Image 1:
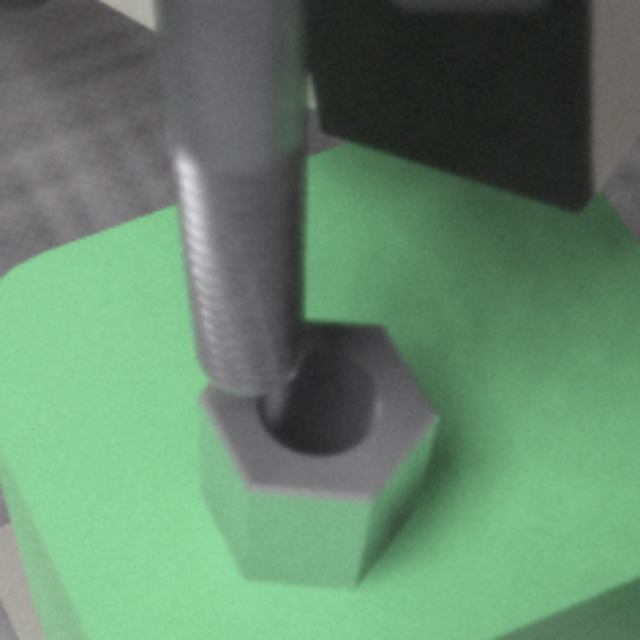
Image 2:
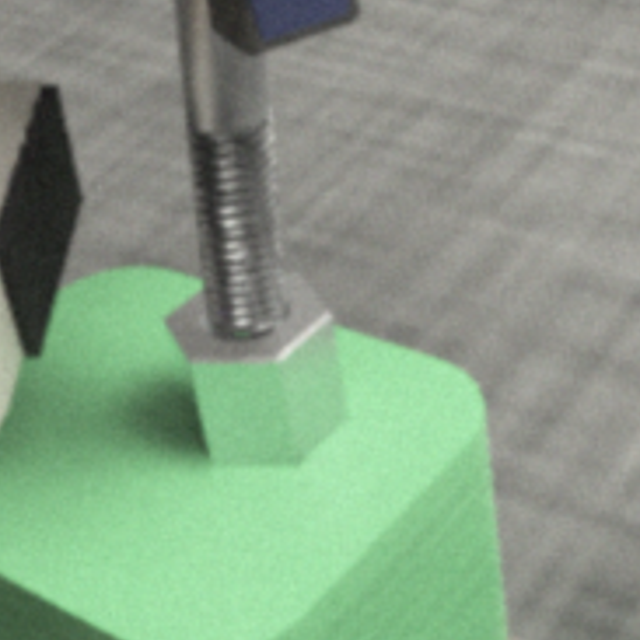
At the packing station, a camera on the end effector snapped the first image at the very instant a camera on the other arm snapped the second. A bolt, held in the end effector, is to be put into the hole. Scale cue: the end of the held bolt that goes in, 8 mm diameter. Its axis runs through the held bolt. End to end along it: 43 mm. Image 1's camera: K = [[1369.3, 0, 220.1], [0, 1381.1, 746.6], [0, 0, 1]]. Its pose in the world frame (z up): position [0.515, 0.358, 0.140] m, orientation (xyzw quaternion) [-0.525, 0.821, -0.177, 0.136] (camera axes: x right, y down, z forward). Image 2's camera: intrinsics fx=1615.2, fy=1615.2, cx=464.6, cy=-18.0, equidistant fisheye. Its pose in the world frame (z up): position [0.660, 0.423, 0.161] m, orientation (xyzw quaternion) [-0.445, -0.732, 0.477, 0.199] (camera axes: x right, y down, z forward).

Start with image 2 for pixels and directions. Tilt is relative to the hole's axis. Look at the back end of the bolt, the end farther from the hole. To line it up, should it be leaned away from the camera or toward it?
Away

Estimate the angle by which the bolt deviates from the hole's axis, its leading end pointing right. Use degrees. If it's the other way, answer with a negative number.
-4

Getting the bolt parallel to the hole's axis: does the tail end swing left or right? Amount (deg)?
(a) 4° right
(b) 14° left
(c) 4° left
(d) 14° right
c

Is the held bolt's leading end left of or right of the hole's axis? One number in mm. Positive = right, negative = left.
0

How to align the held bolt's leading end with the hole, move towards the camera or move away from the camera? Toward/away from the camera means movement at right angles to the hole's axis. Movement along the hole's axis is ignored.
away

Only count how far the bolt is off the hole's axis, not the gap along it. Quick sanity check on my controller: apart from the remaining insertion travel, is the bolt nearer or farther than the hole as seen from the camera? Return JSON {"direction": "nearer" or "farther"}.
{"direction": "nearer"}
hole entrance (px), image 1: (318, 402)
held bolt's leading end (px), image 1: (249, 348)
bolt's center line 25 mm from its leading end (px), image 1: (234, 75)
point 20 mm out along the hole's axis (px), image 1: (340, 202)
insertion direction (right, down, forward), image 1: [0.00, 0.36, 0.93]
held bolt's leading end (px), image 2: (246, 311)
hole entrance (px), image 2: (245, 314)
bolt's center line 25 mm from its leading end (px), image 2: (225, 84)
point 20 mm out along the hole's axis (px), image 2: (214, 142)
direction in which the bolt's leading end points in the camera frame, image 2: [0.01, 0.91, 0.41]
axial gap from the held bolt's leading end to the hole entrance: 4 mm
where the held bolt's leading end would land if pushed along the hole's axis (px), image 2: (252, 344)
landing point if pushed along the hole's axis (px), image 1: (248, 382)

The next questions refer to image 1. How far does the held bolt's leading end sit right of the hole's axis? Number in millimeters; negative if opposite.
-5
